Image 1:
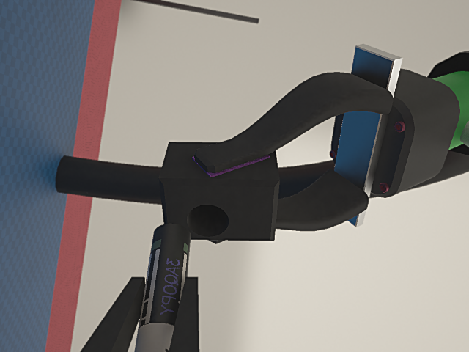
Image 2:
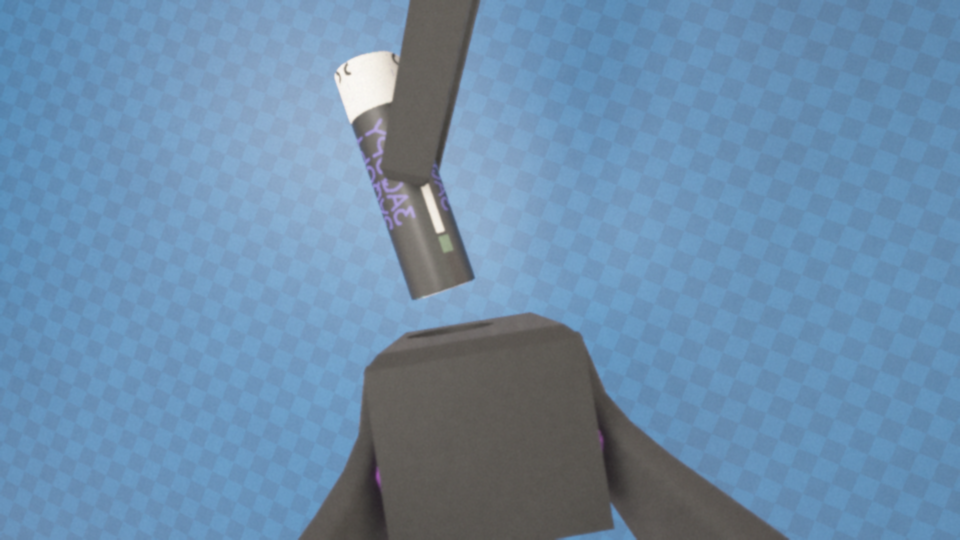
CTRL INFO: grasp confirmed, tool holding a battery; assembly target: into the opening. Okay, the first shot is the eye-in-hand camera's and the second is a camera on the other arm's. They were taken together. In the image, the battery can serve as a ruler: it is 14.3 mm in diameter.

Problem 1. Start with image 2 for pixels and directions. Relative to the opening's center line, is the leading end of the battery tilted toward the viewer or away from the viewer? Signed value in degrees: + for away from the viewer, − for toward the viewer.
1
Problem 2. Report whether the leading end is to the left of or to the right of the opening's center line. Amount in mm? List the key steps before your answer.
Leading end at (444, 290), opening at (450, 330)
Gap along the axis ≈ 7.5 mm
Pushed straight in, it lands at (449, 325)
Its miss has a component of 0.1 px to the left
Scale that way ≈ 5.02 px/mm
Offset = 0.1 / 5.02 = 0.0 mm
Answer: 0.0 mm
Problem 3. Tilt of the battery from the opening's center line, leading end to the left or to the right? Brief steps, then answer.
Leading end at (444, 290)
50 mm back along its center line: (367, 67)
If it were straight, that would be at (407, 59)
The difference has a component of 40.8 px to the left
At about 4.73 px/mm, that's 40.8 / 4.73 = 8.6 mm
Its tail end leans asin(8.6 / 50) = 10° that way, so its leading end points to the right
Answer: Right
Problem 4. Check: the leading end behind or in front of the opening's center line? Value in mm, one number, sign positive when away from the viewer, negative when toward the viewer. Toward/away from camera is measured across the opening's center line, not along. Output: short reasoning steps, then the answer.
Image 2: leading end at (444, 290), opening at (450, 330)
Image 1: leading end at (172, 234), opening at (207, 221)
Let g be the gap along the axis, d the offset away from image 2's camera, and s the offset to the right in image 2
s ≈ 0.0 mm
In image 2 it looks 8.4 mm out along the axis: 1.0 g + 0.07 d = 8.4
In image 1 it looks -13.1 mm across the axis (right is positive): -0.99 d - 0.13 s = -13.1
Solving: g = 7.5 mm, d = 13.2 mm
Answer: 13.2
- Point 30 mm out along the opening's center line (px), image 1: (202, 279)
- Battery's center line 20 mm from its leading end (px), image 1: (166, 280)
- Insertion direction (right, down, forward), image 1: [0.02, -0.57, 0.82]
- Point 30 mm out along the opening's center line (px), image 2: (425, 173)
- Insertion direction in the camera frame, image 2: [0.16, 0.99, -0.03]
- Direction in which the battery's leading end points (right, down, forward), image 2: [0.33, 0.95, 0.00]
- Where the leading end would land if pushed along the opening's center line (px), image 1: (174, 221)
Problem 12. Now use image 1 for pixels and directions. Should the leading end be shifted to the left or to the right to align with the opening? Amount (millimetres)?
Right, 13.0 mm
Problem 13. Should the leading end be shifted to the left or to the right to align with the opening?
Right
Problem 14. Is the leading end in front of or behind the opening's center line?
Behind
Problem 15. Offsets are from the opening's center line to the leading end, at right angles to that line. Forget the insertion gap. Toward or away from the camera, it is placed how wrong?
Too far away from the camera
